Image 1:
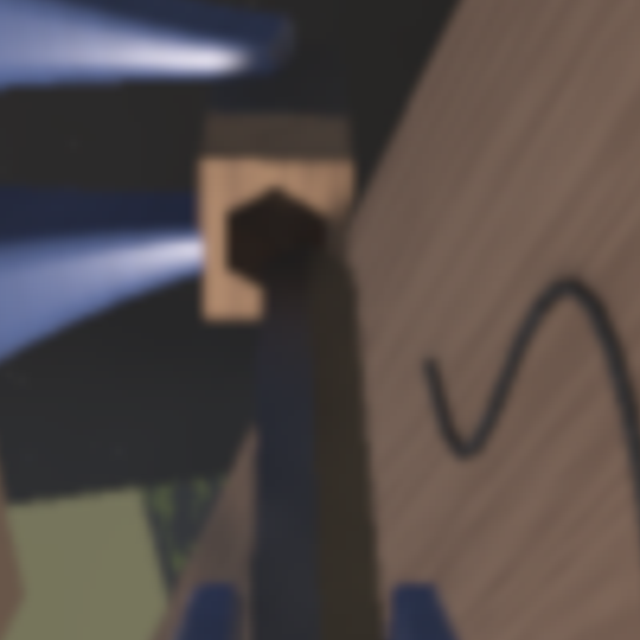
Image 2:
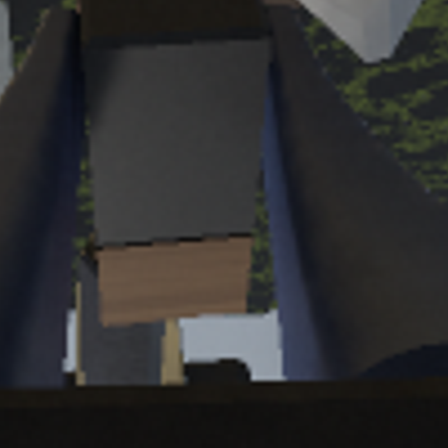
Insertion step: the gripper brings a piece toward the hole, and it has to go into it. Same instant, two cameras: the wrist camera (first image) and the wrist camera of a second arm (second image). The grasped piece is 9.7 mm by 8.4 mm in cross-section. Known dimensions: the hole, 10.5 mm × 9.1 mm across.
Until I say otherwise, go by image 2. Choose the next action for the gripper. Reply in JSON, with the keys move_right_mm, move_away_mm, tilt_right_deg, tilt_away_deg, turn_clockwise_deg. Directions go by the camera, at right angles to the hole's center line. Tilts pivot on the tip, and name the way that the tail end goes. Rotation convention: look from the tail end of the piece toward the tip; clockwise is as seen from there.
{"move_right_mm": 4.4, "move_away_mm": -2.5, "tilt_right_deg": 2, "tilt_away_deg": 0, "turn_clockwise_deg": -1}
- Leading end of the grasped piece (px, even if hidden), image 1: (307, 290)
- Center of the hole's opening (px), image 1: (276, 242)
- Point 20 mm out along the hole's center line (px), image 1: (272, 341)
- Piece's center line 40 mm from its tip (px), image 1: (312, 545)
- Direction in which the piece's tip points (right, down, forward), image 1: [-0.05, -0.63, 0.78]
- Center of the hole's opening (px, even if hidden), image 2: (168, 265)
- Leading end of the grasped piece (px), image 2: (125, 248)
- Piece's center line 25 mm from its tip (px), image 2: (122, 371)
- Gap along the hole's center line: 0 mm
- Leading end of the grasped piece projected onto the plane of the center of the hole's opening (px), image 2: (125, 247)
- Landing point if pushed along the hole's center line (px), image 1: (307, 288)
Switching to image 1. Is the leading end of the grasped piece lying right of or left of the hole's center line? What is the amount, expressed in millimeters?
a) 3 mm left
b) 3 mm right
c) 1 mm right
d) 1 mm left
b
